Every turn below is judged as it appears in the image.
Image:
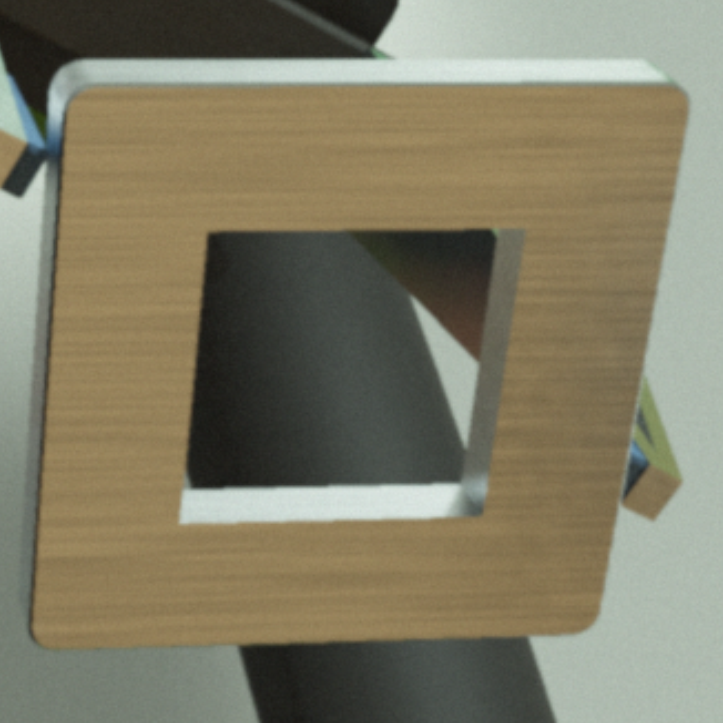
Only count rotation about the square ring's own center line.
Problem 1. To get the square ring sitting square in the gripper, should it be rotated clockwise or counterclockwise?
clockwise
